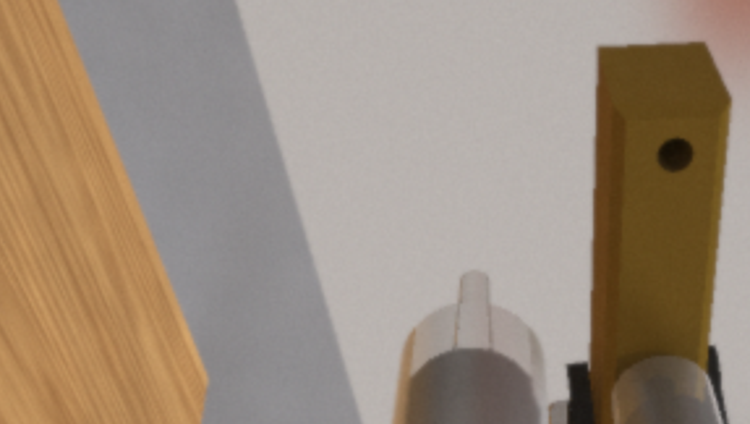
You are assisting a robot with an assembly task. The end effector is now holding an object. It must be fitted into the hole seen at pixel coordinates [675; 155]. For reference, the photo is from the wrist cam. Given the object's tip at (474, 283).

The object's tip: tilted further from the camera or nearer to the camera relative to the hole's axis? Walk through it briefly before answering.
If it were straight, the object would be seen about 29° from end-on
It's seen about 24° from end-on
Its back end leans 29 - 24 = 5° nearer to the camera, so its tip points further from the camera
Final answer: Further
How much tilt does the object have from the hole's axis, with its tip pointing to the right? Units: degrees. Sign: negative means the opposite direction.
0
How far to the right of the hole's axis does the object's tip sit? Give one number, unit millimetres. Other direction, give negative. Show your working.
Tip at (474, 283), hole at (675, 155)
Gap along the axis ≈ 30.1 mm
Pushed straight in, it lands at (472, 190)
Its miss has a component of 205.5 px to the left
Scale that way ≈ 6.39 px/mm
Offset = 205.5 / 6.39 = 32.2 mm
Final answer: -32.2
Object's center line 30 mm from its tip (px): (471, 387)
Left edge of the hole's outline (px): (657, 158)
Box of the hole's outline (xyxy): [657, 138, 693, 172]
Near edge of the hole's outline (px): (673, 138)
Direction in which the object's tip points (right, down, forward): [0.02, -0.54, 0.84]
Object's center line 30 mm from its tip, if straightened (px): (477, 406)
